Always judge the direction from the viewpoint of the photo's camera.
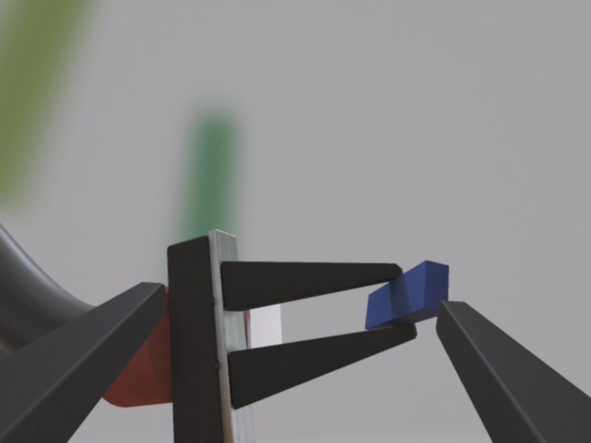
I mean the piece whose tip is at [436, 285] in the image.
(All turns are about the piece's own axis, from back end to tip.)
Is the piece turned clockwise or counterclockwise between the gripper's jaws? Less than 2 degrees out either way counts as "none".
clockwise
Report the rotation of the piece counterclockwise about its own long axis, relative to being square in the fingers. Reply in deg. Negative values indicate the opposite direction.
-20
